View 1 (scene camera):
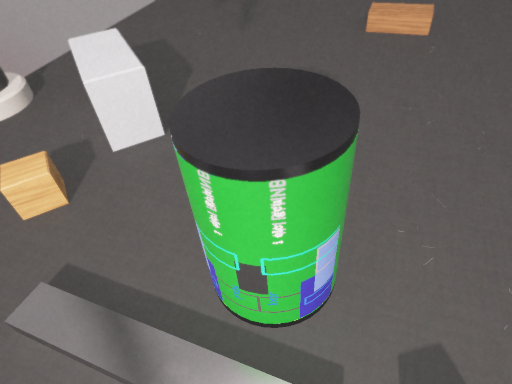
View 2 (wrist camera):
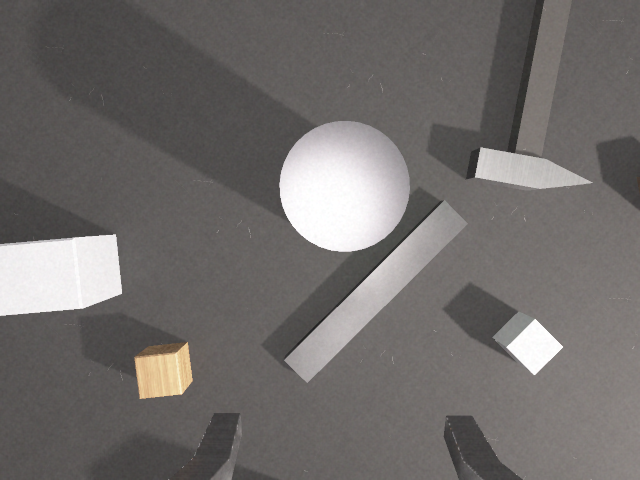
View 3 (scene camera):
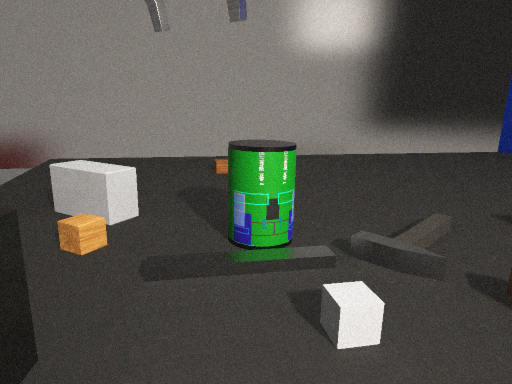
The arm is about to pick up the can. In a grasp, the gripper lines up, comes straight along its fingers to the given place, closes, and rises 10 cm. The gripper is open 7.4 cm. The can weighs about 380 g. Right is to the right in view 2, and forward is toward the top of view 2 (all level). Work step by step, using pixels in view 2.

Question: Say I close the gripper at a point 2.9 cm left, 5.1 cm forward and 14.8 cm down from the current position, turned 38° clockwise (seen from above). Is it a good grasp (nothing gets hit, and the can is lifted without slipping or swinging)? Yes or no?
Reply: Open fingertips: [244, 220] and [331, 289]
Their height above the table: 6.4 cm
Way in: clear.
Between the pads: nothing. They close 1.4 cm to the side of it.
Answer: No
